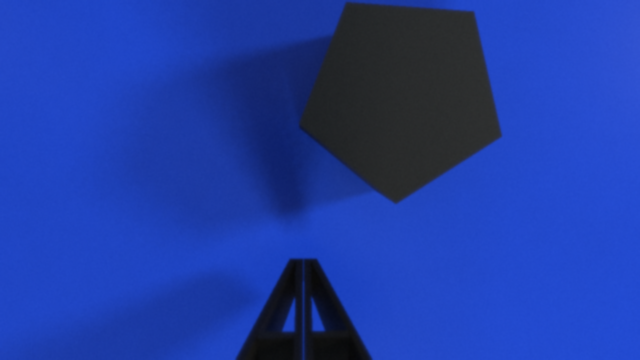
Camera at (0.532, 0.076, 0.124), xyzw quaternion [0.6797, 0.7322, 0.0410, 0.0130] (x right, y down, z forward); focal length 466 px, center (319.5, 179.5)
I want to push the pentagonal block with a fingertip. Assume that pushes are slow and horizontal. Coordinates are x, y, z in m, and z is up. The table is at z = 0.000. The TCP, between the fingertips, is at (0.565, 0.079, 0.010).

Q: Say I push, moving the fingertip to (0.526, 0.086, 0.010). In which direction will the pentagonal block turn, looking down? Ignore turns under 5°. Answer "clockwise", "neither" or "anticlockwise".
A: clockwise

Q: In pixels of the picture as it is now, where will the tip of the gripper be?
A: (343, 120)
